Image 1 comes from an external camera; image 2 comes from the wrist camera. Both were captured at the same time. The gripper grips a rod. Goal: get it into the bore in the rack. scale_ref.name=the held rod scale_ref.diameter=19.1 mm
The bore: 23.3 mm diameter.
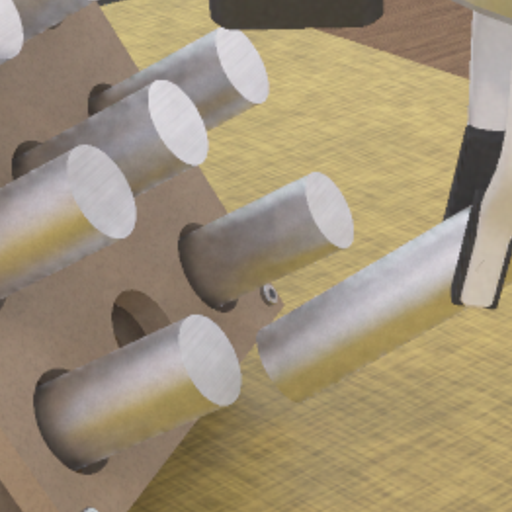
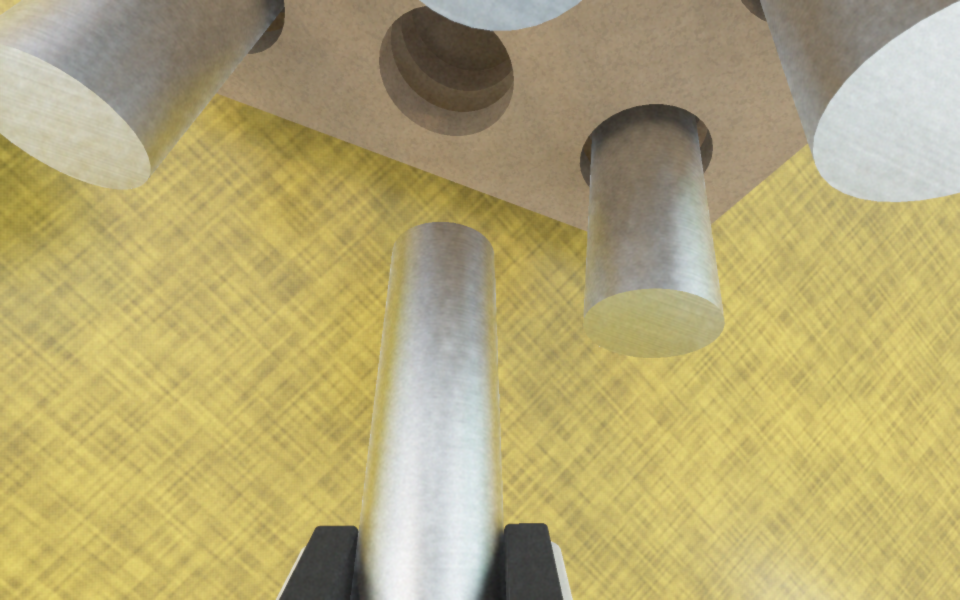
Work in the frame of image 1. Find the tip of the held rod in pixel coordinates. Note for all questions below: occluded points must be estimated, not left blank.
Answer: [281, 365]

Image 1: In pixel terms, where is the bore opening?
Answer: [147, 338]

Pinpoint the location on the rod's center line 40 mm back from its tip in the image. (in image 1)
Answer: [427, 281]

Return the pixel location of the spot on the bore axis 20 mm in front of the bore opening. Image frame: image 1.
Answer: [216, 305]

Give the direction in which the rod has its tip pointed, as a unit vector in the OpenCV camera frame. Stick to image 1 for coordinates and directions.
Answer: [-0.83, 0.45, 0.33]

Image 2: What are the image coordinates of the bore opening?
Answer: [446, 78]

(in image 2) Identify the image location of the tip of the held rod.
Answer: [443, 256]

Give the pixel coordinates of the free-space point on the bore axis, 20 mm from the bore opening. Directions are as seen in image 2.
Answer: [419, 155]

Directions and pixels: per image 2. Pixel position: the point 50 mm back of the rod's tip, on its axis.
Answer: [431, 558]

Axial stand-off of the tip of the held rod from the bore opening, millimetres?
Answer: 20 mm

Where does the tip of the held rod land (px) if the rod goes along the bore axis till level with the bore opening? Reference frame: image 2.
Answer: [462, 183]

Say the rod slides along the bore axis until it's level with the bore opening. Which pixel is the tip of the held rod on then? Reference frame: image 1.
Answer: [212, 395]

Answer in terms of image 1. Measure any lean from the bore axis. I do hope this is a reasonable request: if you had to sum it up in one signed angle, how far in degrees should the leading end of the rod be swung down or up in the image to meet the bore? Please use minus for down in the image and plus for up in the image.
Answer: +6°

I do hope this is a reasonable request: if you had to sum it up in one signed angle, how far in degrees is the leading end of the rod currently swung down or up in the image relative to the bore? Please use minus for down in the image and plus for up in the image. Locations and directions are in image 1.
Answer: -6°

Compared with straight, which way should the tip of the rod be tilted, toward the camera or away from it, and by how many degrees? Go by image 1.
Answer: Away from the camera, 8°

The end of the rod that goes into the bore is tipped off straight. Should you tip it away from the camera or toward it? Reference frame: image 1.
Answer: away

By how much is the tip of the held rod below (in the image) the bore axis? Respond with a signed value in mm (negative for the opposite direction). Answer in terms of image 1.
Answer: 18

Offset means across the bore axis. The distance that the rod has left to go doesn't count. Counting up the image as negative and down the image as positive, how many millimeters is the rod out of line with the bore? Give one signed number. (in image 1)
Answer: +18 mm

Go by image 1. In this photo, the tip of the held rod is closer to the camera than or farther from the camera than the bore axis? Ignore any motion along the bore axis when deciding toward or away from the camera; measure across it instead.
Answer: Farther

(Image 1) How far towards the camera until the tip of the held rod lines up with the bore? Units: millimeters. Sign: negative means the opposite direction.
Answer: 15

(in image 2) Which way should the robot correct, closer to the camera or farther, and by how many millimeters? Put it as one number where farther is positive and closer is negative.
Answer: -22 mm
